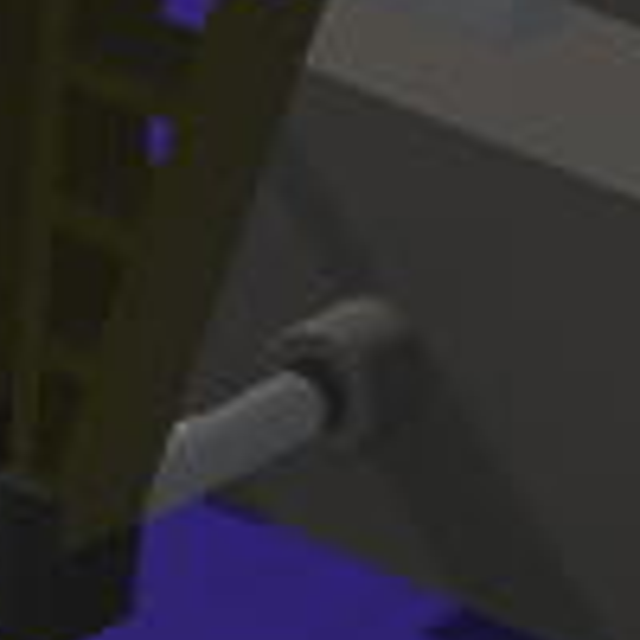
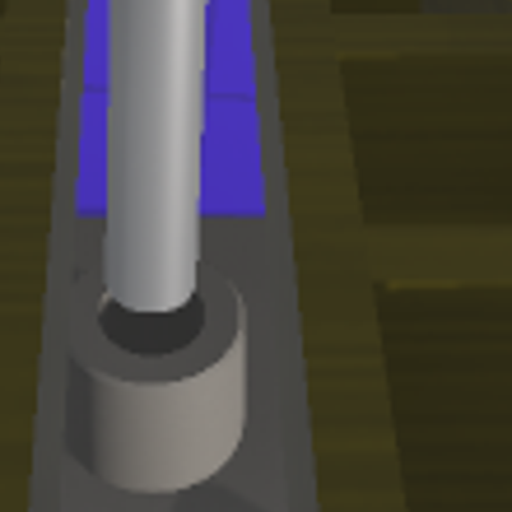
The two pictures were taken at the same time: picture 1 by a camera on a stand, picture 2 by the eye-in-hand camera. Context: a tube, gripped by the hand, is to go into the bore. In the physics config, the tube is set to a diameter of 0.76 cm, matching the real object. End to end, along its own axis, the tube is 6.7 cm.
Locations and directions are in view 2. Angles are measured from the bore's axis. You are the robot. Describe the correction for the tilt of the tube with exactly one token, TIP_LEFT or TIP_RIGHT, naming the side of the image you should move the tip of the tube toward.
TIP_RIGHT
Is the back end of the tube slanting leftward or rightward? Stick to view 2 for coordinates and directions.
It slants rightward.
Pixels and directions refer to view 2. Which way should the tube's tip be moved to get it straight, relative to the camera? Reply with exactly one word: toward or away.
away
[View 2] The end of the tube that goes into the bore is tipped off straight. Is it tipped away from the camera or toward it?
toward
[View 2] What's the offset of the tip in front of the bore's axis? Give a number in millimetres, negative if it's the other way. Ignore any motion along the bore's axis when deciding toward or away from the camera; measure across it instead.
0.1
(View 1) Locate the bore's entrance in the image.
(316, 396)
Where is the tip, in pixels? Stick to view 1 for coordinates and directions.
(297, 406)
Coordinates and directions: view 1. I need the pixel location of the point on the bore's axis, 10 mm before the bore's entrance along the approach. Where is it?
(260, 423)
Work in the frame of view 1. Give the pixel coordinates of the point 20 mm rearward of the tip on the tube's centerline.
(179, 466)
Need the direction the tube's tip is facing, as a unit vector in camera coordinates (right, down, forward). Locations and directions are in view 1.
[0.63, -0.40, 0.67]
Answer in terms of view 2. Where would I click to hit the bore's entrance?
(151, 313)
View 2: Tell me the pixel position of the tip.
(150, 279)
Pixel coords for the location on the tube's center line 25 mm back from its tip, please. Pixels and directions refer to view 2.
(157, 19)
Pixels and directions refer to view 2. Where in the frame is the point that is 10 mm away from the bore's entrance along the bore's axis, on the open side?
(151, 217)
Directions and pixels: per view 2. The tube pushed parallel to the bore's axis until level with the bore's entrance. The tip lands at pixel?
(150, 314)
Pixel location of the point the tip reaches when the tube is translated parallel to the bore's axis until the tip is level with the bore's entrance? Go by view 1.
(317, 396)
